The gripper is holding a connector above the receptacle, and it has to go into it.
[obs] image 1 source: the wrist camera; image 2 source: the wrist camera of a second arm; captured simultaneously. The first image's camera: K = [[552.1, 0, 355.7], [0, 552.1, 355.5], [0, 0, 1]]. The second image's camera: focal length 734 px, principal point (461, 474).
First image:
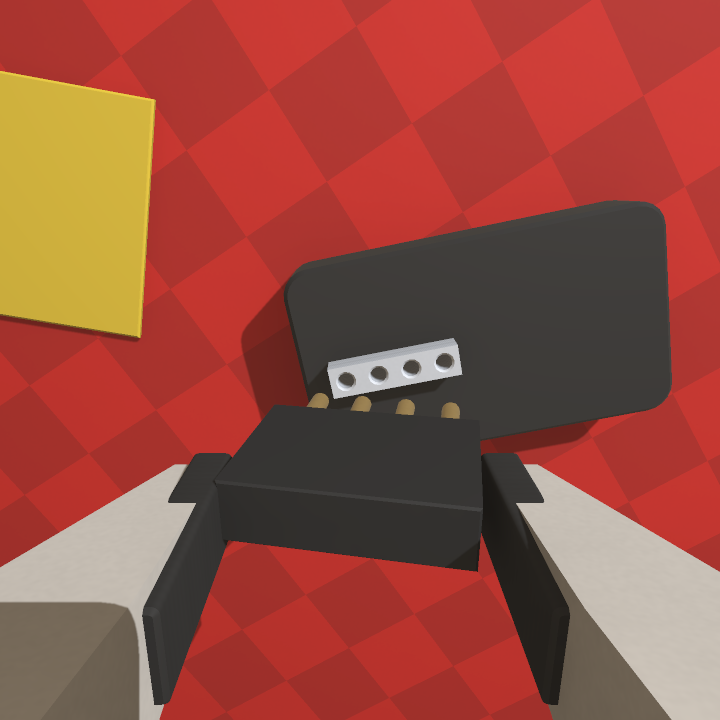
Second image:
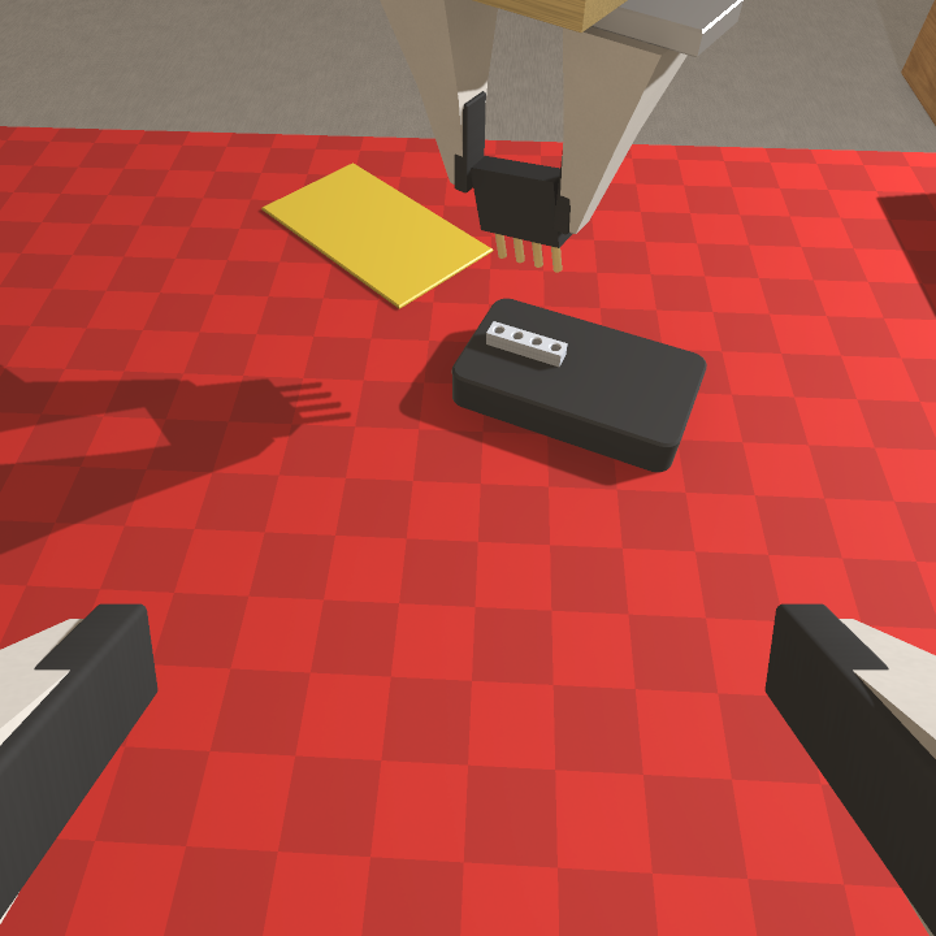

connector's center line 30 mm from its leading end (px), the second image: (519, 185)
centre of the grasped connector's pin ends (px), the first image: (384, 405)
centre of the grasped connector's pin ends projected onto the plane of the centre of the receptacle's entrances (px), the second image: (523, 328)
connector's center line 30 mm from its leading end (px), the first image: (352, 498)
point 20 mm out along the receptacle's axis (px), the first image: (401, 403)
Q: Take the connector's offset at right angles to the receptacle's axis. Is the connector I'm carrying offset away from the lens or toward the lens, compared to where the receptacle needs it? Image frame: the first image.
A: It's offset toward the lens.
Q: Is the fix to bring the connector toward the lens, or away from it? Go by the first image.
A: Away from the lens, 4.9 mm.
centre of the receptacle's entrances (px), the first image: (394, 372)
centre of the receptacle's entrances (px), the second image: (526, 338)
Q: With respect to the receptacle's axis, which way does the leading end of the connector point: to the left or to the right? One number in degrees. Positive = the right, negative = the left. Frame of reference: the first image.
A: 11
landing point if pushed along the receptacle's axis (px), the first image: (377, 355)
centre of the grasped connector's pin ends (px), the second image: (529, 262)
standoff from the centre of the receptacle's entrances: 31.6 mm
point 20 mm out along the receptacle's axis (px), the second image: (530, 298)
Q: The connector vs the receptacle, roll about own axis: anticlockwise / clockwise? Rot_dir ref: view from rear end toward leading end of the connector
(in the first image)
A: clockwise
